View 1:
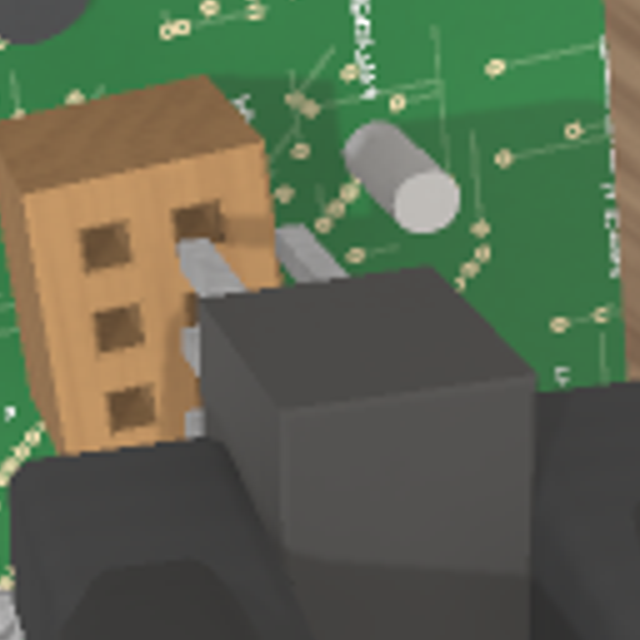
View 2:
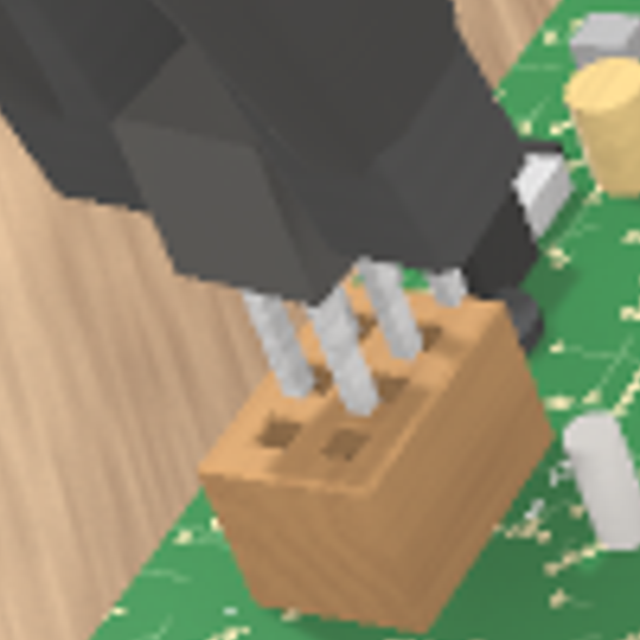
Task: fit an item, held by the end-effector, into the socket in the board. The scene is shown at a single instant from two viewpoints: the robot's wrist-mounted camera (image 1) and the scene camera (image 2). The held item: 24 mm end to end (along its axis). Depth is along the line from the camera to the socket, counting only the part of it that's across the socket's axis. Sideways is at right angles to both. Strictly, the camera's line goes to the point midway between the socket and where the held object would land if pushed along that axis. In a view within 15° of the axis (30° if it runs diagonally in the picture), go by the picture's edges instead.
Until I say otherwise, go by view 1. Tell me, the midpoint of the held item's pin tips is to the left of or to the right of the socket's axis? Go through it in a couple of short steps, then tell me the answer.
Leading end at (243, 332), socket at (167, 321)
Gap along the axis ≈ 3.7 mm
Pushed straight in, it lands at (224, 305)
Its miss has a component of 55.9 px right
Scale that way ≈ 18.0 px/mm
Offset = 55.9 / 18.0 = 3.1 mm
Answer: right
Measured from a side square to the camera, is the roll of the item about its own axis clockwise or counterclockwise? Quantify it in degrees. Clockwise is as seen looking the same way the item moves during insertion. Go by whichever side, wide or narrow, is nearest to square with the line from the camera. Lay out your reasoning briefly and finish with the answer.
Across its leading end, its midline runs from (182, 340) to (304, 323)
Square to the camera, that would run from (191, 366) to (295, 296)
So it's rolled about 30° clockwise
Answer: 30 degrees clockwise
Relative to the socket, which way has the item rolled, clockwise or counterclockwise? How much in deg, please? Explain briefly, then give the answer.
Across its leading end, its midline runs from (182, 340) to (304, 323)
Matched to the socket, that would run from (182, 345) to (303, 318)
So it's rolled about 5° clockwise
Answer: 5 degrees clockwise
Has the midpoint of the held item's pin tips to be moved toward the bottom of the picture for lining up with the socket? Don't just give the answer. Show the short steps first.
Leading end at (243, 332), socket at (167, 321)
Gap along the axis ≈ 3.7 mm
Pushed straight in, it lands at (224, 305)
Its miss has a component of 15.2 px toward the top of the picture
Scale that way ≈ 16.61 px/mm
Offset = 15.2 / 16.61 = 0.9 mm
Answer: yes
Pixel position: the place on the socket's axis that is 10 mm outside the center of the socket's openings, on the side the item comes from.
(215, 397)
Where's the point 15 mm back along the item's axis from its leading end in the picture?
(337, 459)
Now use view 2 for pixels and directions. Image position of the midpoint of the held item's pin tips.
(376, 343)
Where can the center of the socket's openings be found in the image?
(349, 381)
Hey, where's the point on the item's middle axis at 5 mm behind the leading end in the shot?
(353, 285)
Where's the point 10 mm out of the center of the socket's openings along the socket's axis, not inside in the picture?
(302, 265)
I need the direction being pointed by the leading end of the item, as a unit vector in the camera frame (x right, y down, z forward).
[0.21, 0.77, 0.60]
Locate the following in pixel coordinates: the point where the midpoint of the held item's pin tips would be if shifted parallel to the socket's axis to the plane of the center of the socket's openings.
(393, 385)
